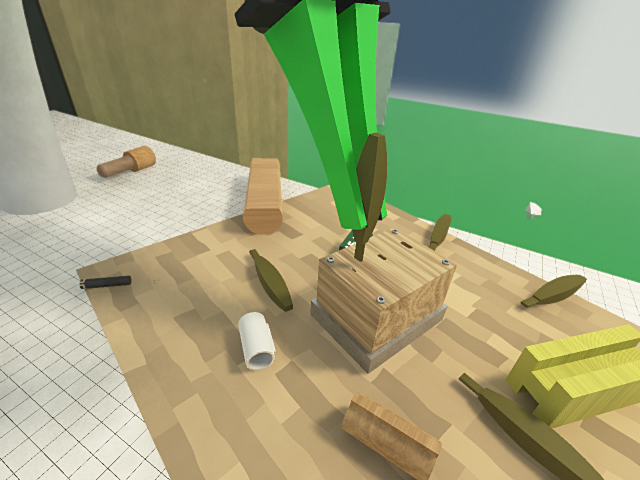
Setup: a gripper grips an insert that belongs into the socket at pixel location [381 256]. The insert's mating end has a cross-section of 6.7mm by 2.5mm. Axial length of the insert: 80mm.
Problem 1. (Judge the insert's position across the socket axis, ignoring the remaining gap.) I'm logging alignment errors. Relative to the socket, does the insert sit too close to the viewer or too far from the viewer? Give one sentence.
It sits too close to the viewer.
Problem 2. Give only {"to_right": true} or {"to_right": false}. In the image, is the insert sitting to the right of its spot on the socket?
{"to_right": false}
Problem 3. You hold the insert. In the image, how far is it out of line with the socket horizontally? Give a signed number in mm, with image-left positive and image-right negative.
+15 mm
